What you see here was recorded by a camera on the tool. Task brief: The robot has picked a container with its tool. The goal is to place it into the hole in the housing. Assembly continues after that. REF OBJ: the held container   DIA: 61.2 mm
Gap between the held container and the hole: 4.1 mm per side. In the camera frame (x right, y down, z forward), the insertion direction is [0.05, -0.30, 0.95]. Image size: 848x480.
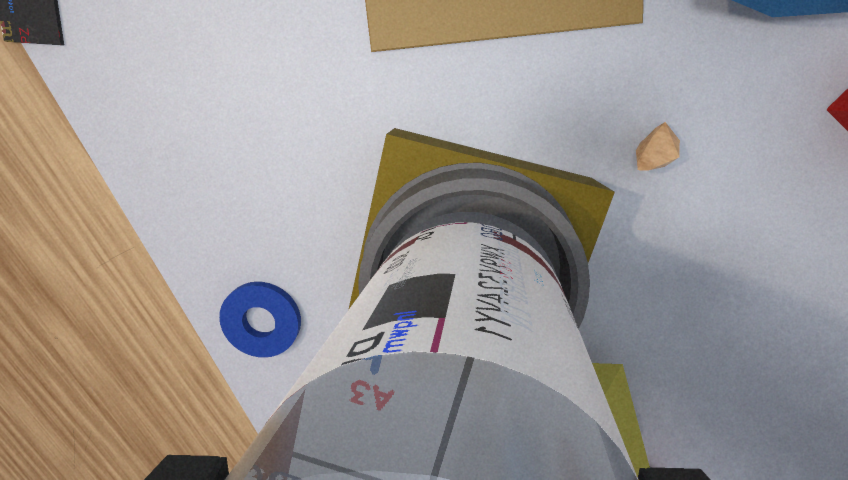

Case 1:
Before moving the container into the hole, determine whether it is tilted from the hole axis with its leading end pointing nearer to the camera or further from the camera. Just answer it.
further

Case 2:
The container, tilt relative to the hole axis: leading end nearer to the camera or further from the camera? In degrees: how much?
further, 3°

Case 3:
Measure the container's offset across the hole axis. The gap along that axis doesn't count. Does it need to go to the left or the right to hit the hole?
right

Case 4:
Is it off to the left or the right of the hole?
left

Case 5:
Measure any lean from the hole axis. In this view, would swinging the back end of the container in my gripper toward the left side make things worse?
Yes

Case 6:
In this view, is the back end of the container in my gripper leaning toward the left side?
Yes
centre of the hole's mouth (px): (472, 292)
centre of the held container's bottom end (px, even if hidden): (467, 297)
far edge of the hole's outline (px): (482, 377)
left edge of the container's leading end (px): (387, 303)
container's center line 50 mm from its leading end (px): (457, 372)
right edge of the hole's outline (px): (572, 281)
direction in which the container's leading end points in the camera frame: [0.14, -0.25, 0.96]
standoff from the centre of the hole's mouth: 0.004 m
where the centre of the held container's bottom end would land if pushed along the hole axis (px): (467, 292)
